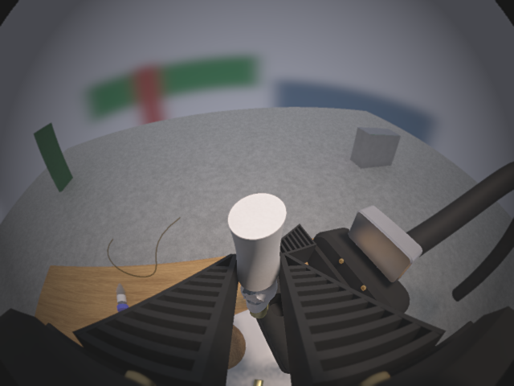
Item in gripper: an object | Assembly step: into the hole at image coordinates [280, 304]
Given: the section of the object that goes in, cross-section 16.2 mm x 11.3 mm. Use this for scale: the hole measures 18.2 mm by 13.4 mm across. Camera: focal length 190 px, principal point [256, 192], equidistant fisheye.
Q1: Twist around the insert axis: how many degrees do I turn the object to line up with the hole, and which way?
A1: 39°, counterclockwise

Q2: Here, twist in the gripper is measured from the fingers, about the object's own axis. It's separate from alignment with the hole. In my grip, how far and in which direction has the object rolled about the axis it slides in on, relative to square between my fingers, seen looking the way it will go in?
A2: 17° clockwise

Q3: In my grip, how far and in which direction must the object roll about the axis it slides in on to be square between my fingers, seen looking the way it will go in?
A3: 17° counterclockwise

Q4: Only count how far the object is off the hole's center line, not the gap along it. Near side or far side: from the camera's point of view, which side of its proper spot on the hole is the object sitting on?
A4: Near side

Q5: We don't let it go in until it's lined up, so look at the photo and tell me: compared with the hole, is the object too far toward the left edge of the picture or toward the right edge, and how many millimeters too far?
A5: Toward the left edge, 13.6 mm

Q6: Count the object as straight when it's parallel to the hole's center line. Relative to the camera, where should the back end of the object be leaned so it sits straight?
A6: Toward the camera

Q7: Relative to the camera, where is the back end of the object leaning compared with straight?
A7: Away from the camera
